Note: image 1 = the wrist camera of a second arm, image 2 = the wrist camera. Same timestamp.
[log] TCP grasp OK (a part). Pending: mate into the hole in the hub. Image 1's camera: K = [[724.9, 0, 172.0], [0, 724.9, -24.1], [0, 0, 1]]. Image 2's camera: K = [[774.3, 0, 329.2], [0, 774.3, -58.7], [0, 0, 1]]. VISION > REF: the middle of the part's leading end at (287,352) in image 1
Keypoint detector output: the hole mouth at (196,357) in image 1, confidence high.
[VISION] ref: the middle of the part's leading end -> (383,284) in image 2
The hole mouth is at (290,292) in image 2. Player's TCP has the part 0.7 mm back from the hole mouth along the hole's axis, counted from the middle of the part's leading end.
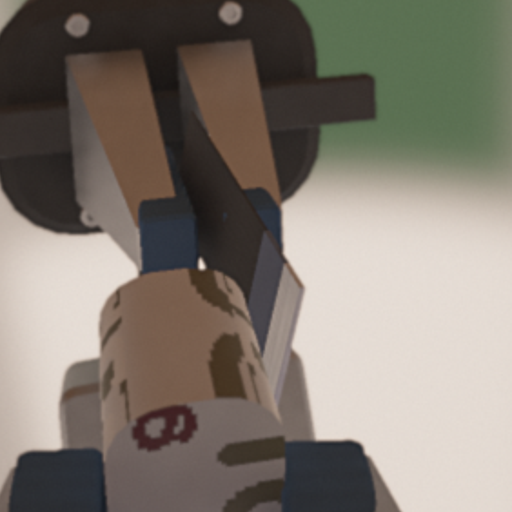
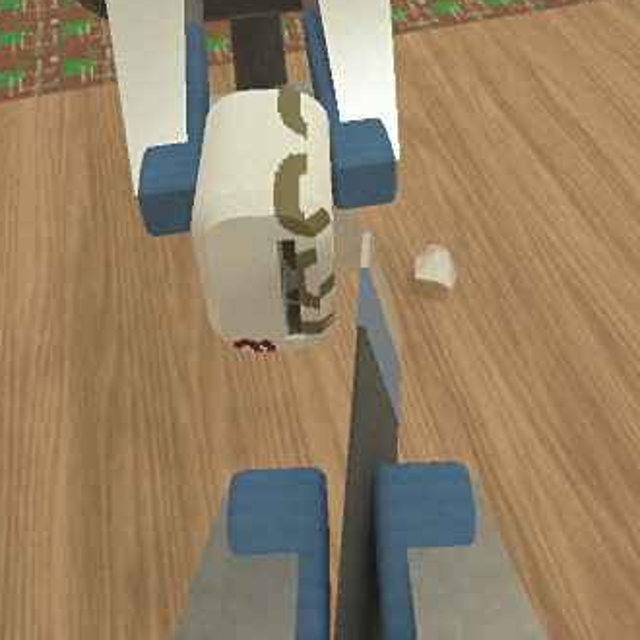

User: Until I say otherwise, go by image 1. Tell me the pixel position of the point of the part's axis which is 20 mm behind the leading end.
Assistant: (227,239)

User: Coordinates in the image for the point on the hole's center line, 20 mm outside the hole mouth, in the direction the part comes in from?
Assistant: (171,231)

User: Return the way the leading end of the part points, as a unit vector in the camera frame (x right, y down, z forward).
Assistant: [0.25, 0.27, -0.93]

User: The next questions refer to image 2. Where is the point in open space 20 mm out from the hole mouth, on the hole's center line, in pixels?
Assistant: (285,507)

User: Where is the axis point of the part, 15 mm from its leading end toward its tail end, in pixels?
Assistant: (376,433)

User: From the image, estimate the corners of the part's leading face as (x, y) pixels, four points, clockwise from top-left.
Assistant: (363,233), (370,232), (401,330), (394,331)

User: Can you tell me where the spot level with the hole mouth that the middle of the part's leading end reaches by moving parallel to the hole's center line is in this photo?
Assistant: (382,278)

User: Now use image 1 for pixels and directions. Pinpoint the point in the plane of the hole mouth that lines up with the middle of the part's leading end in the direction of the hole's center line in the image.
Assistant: (289,358)

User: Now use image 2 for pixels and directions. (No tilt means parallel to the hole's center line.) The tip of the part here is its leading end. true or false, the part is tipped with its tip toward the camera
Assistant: false

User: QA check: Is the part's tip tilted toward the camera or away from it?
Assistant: The tip is tilted 2° away from the camera.

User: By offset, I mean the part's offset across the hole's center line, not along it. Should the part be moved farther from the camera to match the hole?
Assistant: Yes

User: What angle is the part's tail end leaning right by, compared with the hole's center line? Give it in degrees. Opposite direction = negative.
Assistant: -7

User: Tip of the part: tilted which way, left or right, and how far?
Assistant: 7° to the right

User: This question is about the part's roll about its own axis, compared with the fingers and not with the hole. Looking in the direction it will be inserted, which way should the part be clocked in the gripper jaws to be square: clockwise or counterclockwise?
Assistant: Clockwise

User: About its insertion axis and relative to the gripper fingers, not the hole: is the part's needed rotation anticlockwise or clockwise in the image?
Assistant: clockwise

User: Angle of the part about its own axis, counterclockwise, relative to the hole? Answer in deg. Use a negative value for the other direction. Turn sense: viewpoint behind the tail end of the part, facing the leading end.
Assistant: 12

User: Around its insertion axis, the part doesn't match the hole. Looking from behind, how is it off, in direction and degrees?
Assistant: Counter-clockwise by 12°

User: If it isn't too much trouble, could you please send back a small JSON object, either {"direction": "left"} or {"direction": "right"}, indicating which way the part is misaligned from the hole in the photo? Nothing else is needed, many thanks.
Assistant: {"direction": "right"}

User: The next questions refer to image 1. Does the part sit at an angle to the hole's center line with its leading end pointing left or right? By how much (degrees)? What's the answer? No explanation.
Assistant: 7 degrees right
